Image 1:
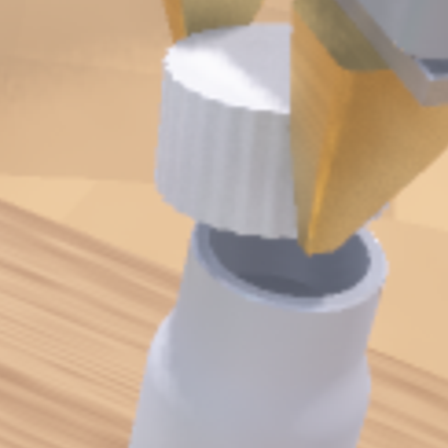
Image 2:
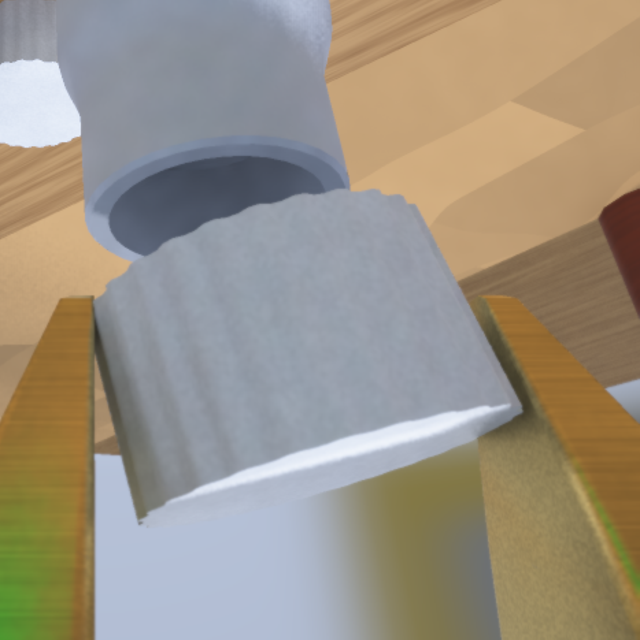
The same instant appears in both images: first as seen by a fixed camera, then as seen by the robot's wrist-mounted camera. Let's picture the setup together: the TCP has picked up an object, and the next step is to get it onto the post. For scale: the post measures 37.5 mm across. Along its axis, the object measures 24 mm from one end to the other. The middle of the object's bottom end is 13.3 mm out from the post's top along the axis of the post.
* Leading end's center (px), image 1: (271, 188)
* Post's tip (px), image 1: (289, 248)
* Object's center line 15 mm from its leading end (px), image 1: (279, 113)
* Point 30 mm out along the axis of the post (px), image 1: (321, 116)
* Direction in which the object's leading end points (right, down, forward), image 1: [-0.01, 0.87, 0.49]
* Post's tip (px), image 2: (215, 216)
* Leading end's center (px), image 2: (251, 284)
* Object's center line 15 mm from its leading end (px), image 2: (294, 395)
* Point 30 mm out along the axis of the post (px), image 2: (245, 426)
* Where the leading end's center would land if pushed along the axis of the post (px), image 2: (237, 195)
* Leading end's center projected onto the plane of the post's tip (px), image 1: (258, 245)
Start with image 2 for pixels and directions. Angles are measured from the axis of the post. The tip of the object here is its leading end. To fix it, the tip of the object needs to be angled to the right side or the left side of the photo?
It needs to be angled to the right side.
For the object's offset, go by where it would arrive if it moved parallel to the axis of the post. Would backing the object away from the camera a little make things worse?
No
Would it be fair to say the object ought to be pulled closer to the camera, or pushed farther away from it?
pushed
